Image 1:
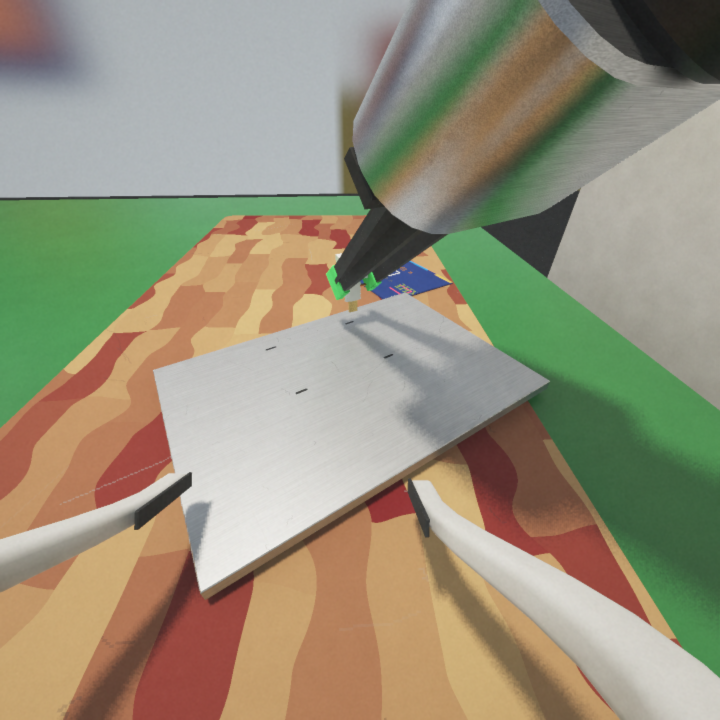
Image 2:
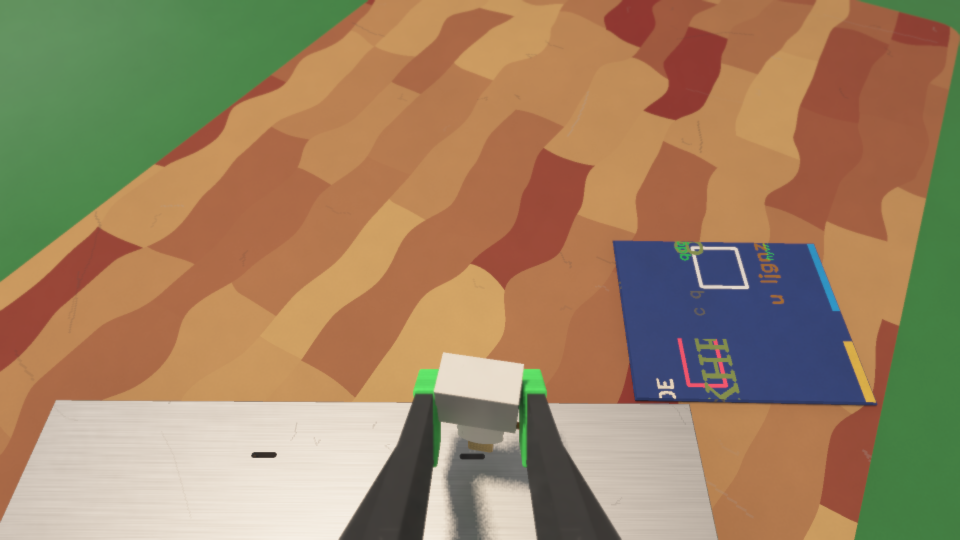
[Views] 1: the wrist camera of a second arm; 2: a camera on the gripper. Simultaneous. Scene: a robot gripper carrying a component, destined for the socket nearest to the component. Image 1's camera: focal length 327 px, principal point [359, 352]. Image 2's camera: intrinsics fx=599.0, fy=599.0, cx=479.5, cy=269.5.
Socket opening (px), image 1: [349, 322]
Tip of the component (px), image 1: [353, 311]
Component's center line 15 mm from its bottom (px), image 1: [352, 292]
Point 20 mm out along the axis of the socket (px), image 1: [349, 298]
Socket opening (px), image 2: [472, 456]
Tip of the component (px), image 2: [480, 448]
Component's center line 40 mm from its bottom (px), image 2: [479, 381]
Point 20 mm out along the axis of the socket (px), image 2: [471, 430]
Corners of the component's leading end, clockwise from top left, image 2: [468, 444], [493, 448], [492, 453], [467, 449]
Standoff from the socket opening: 9.4 mm
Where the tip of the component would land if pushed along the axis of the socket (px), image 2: [480, 460]
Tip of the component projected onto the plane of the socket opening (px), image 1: [353, 322]
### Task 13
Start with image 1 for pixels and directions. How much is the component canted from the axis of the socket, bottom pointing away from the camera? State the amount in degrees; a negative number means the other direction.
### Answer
-1.2
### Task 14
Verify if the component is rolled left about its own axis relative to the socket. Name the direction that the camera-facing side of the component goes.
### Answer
Yes
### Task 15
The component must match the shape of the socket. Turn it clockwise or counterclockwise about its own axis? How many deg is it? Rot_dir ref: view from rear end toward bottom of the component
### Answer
Counterclockwise, 9.2 deg
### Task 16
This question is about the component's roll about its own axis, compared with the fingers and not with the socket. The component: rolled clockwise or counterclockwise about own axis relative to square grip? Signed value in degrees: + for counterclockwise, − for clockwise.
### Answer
-9.6
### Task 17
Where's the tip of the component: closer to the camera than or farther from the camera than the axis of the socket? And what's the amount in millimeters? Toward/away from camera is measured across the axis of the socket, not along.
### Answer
Farther, 0.3 mm
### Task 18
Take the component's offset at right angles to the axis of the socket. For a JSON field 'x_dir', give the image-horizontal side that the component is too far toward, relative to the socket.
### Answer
right
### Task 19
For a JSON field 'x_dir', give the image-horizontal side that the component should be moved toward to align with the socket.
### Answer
left
